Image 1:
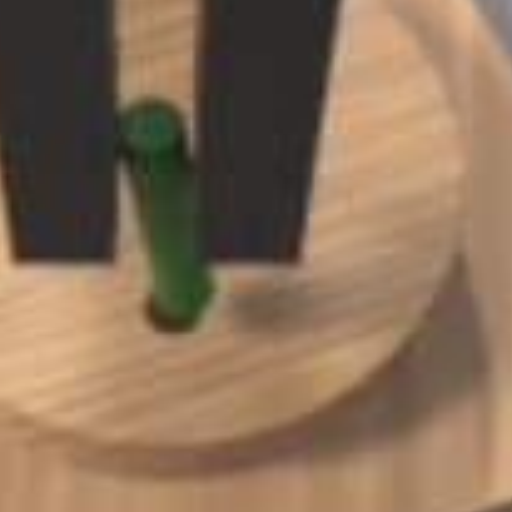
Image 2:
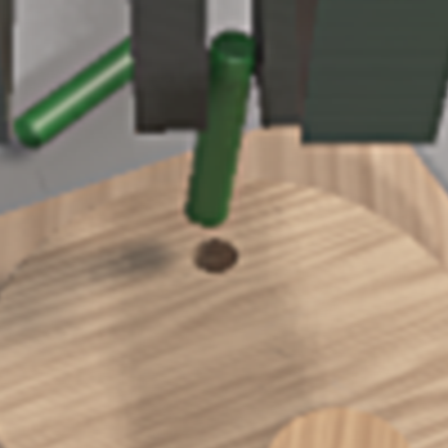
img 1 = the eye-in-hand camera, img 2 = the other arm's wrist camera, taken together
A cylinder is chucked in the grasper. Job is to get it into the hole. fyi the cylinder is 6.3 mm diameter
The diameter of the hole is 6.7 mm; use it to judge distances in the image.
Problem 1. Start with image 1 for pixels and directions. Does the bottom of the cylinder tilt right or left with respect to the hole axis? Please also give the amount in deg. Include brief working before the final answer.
Bottom at (185, 291)
30 mm back along its center line: (151, 133)
If it were straight, that would be at (190, 133)
The difference has a component of 39.4 px left
At about 11.48 px/mm, that's 39.4 / 11.48 = 3.4 mm
Its upper end leans asin(3.4 / 30) = 7° that way, so its bottom points right
Final answer: right, 7 degrees
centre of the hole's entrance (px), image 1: (174, 308)
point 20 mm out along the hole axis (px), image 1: (175, 214)
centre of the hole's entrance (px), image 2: (214, 255)
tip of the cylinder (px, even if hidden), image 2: (206, 213)
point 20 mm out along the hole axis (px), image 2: (215, 154)
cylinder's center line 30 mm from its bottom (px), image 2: (233, 52)
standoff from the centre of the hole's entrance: 6.9 mm
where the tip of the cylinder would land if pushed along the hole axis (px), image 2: (205, 247)
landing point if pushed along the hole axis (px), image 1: (184, 321)
